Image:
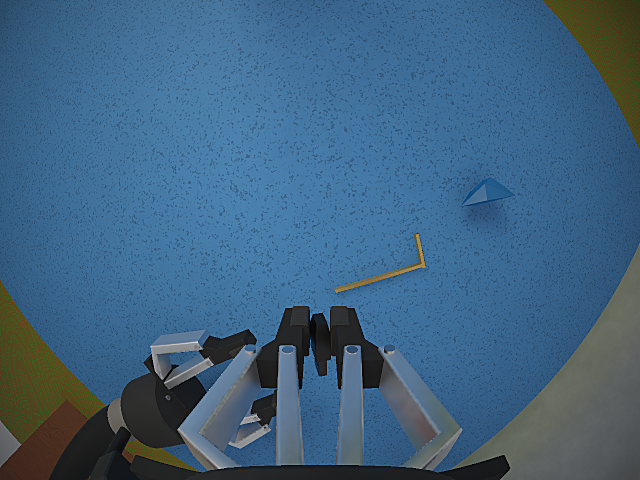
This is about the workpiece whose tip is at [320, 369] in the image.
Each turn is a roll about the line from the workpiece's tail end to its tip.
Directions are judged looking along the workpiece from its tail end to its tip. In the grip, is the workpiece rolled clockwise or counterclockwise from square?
Counterclockwise
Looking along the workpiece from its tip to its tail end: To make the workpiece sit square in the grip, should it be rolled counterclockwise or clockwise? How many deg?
13 degrees counterclockwise
